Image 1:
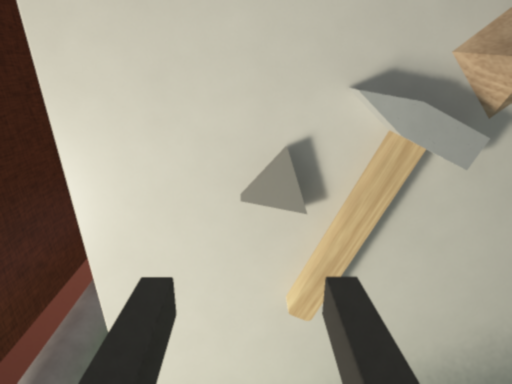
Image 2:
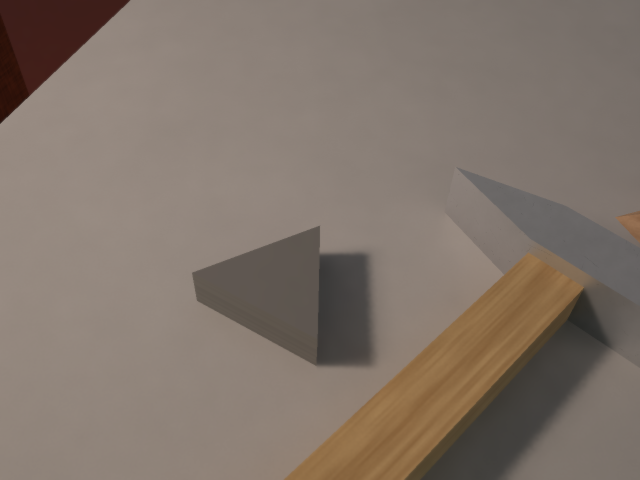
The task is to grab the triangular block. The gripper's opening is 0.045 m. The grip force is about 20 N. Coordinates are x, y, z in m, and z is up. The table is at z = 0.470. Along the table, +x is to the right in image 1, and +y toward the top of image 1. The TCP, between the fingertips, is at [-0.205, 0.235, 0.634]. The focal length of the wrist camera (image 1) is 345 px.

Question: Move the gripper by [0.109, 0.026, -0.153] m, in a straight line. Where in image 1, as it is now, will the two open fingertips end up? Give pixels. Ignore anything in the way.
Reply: [373, 124] and [437, 124]

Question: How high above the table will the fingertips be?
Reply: 0.011 m

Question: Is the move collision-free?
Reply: No

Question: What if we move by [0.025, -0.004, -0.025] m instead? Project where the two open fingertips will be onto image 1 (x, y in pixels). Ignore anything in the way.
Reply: [255, 262] and [374, 262]

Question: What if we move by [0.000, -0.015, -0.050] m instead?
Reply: [200, 254] and [299, 254]
